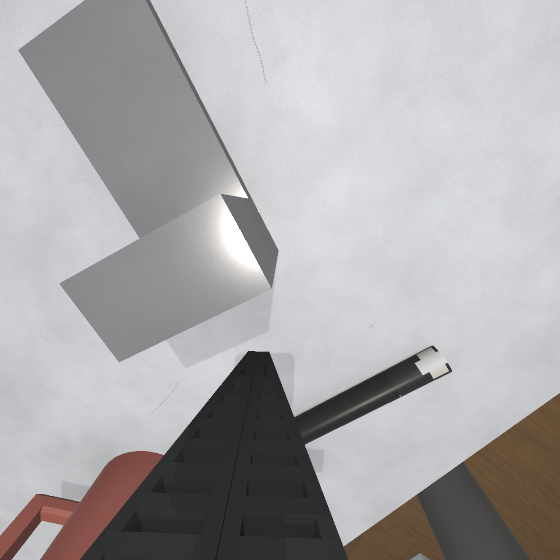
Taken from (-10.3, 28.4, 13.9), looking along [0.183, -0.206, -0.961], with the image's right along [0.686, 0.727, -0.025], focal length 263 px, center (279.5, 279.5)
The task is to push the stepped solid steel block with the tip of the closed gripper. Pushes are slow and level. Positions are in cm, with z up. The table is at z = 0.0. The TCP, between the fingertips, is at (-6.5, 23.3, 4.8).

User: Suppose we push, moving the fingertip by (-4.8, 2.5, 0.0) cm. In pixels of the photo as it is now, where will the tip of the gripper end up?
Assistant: (211, 237)

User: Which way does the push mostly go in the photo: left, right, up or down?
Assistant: up

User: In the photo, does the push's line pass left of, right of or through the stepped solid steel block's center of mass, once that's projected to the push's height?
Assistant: Right of it

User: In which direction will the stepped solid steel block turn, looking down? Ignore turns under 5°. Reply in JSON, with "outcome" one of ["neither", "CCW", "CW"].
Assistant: {"outcome": "CCW"}
